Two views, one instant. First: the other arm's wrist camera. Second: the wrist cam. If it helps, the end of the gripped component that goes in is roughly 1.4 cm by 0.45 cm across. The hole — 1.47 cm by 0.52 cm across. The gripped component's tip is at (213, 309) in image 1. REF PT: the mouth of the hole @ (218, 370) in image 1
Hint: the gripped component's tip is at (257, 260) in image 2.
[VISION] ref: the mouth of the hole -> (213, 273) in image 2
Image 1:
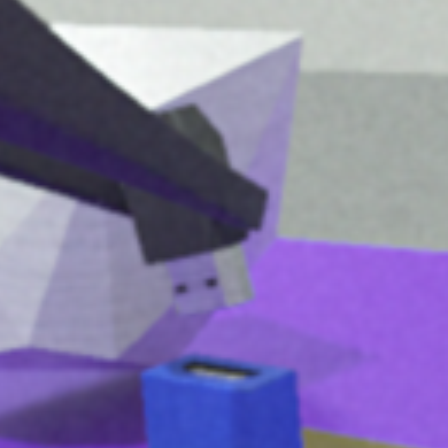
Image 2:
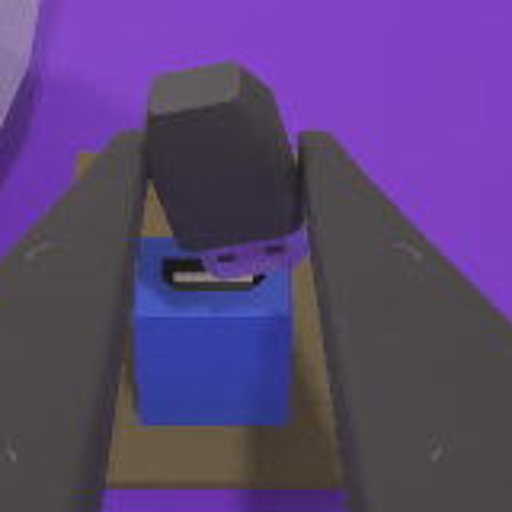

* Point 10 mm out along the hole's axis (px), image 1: (213, 309)
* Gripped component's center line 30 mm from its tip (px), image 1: (161, 120)
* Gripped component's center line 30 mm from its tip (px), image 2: (197, 95)
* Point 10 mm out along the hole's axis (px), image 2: (213, 225)
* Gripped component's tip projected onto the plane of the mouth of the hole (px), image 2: (256, 321)
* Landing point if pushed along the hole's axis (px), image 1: (219, 387)
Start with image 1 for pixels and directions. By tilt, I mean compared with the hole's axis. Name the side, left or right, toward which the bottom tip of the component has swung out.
right
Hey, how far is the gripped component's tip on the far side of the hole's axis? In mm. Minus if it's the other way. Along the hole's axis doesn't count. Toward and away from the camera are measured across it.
-9.2
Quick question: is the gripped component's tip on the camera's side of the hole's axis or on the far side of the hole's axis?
Camera's side
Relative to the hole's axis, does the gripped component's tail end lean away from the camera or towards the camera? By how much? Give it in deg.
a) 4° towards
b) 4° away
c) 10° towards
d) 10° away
d
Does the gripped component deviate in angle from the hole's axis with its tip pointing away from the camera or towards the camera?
Towards
